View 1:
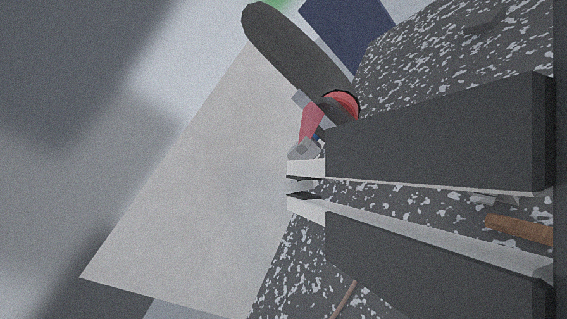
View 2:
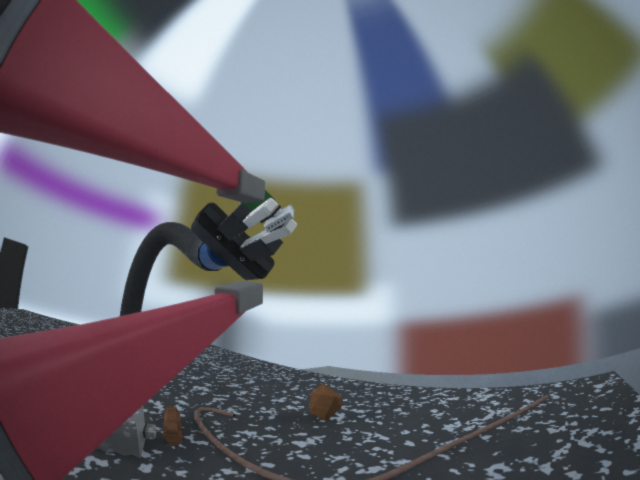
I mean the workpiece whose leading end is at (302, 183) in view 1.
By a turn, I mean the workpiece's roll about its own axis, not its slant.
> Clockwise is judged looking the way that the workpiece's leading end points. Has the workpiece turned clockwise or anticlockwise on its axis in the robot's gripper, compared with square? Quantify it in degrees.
anticlockwise, 12.7°
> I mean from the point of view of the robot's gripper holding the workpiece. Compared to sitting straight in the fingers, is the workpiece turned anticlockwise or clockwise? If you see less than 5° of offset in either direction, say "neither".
anticlockwise
